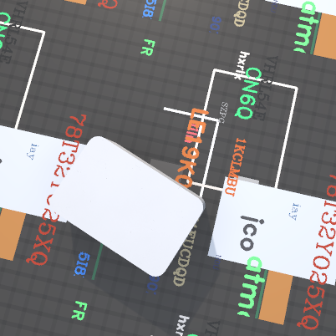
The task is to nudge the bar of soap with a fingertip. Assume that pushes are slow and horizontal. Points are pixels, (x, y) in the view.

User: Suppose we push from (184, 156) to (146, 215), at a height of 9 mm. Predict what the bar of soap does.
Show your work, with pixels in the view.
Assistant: In the view, it goes mostly down.
The center of mass is at (131, 203).
The push's line passes right of the center of mass.
Pushing down, right of the center of mass, turns it clockwise.
Answer: It slides, and turns clockwise by about 25° (seen from above).
